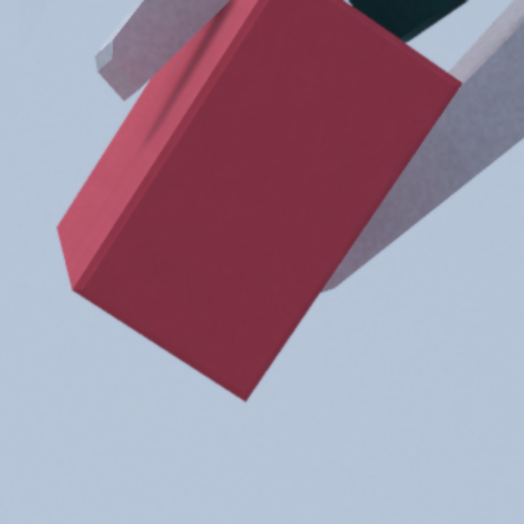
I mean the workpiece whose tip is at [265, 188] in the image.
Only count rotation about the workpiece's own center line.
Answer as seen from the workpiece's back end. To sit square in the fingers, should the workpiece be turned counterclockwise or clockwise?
Counterclockwise
